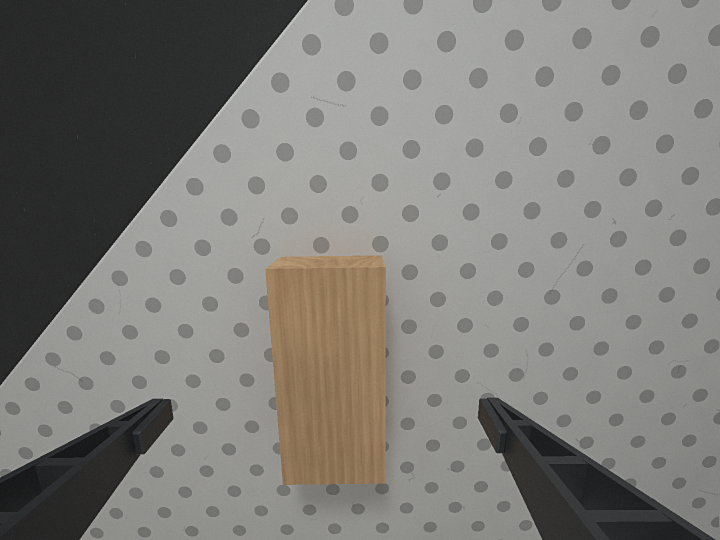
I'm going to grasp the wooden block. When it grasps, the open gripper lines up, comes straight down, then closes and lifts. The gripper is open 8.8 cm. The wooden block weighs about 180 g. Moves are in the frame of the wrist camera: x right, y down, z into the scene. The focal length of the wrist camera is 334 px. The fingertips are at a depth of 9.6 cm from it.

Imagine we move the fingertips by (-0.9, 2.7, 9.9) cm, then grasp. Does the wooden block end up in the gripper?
Yes

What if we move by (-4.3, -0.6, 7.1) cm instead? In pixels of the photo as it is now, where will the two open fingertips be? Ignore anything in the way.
(167, 337) and (342, 337)

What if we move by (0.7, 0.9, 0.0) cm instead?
(197, 440) and (502, 439)

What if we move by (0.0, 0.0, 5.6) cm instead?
(241, 357) and (434, 357)
